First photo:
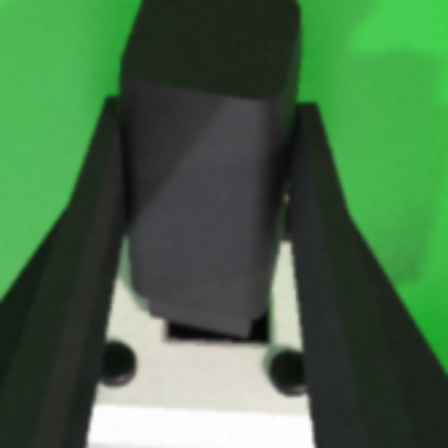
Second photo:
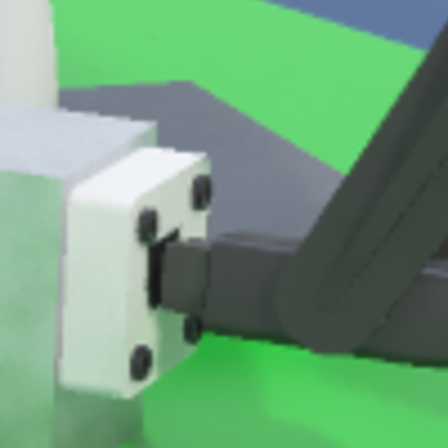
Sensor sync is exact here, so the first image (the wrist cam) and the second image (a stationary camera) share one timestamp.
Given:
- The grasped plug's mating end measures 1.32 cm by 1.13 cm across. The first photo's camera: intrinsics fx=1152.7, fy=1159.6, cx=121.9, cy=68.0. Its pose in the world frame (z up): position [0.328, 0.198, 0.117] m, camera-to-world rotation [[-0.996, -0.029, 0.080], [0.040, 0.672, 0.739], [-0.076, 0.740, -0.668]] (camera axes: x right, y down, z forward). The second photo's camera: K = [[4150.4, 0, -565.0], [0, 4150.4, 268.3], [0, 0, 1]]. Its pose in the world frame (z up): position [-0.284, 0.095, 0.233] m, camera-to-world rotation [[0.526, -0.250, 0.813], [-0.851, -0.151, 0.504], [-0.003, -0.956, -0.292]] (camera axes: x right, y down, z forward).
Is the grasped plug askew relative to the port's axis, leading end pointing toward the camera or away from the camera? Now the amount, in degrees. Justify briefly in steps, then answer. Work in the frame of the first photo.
If it were straight, the grasped plug would be seen about 31° from end-on
It's seen about 31° from end-on
Its back end leans 31 - 31 = 0°
So: 0°
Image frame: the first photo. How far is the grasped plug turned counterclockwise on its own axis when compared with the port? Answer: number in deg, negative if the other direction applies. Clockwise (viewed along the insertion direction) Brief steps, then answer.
Across its leading end, its midline runs from (159, 281) to (256, 301)
Matched to the port, that would run from (157, 289) to (256, 293)
So it's rolled about 11° clockwise
So: -11
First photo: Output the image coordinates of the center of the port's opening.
(219, 302)
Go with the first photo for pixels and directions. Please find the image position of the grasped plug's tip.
(207, 291)
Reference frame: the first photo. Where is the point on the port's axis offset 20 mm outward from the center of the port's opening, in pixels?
(222, 216)
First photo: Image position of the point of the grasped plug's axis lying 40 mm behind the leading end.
(211, 96)
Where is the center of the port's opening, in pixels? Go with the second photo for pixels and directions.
(162, 270)
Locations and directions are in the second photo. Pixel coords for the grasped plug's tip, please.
(175, 273)
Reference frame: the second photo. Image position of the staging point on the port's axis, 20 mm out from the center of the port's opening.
(279, 289)
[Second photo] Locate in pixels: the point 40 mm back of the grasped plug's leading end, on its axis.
(414, 310)
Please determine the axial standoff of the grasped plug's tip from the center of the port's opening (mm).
1.6 mm
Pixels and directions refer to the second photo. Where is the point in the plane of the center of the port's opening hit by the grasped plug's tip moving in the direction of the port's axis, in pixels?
(166, 272)
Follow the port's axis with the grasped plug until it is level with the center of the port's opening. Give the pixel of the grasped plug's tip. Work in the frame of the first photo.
(207, 297)
